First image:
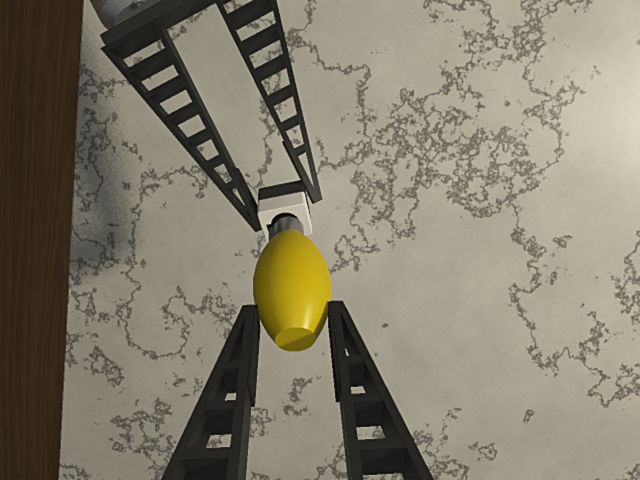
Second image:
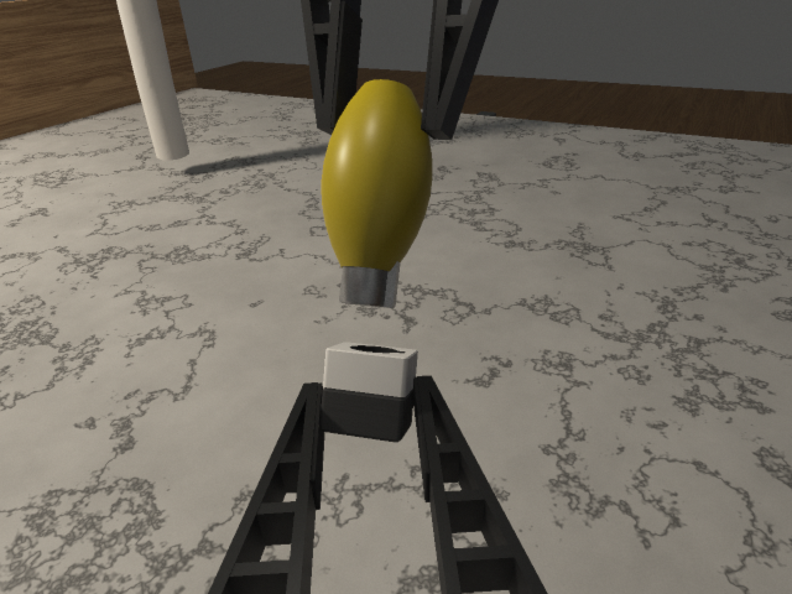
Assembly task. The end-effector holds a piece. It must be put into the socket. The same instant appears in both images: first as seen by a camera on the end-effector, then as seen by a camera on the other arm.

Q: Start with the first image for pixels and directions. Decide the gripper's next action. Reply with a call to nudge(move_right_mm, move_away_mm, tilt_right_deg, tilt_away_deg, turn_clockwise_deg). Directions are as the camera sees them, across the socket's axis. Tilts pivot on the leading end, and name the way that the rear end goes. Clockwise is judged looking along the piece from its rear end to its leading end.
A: nudge(-1.4, 7.3, 0, -5, -2)
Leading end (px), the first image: (288, 227)
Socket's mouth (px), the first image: (285, 224)
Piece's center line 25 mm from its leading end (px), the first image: (291, 266)
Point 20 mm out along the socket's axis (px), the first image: (286, 249)
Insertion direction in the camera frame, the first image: [-0.08, -0.61, 0.79]
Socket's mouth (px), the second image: (373, 349)
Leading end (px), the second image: (362, 305)
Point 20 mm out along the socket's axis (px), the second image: (379, 281)
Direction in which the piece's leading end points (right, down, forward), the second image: [-0.11, 0.99, -0.04]
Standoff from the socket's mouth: 13.0 mm
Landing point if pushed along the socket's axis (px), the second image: (358, 350)
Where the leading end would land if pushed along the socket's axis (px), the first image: (287, 211)
